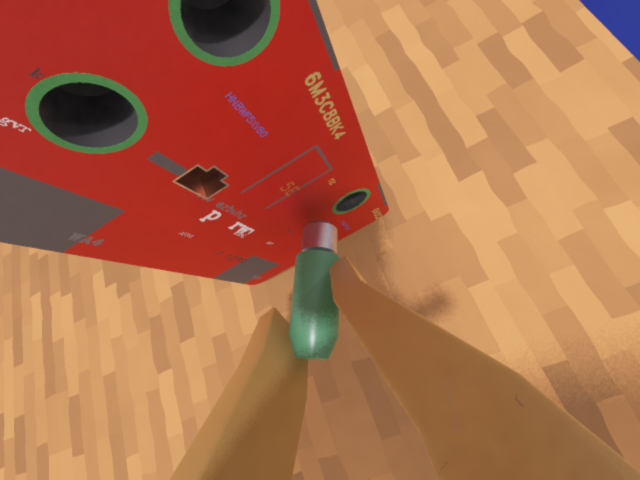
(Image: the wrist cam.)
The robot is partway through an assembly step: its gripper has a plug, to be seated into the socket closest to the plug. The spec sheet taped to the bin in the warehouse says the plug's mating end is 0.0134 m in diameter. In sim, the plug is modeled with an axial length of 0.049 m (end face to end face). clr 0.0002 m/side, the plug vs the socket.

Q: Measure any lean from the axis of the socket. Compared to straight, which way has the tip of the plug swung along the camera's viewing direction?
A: Away from the camera

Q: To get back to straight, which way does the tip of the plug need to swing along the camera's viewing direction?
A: Toward the camera

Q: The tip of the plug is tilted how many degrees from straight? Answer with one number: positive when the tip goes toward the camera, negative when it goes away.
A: -11°

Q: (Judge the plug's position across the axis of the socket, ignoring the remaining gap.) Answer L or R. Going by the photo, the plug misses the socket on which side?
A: L

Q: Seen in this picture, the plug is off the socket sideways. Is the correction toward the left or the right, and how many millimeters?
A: Toward the right, 15.2 mm

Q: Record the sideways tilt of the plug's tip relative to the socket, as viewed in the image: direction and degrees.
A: Right, 25°

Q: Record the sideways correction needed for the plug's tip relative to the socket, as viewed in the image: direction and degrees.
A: Left, 25°
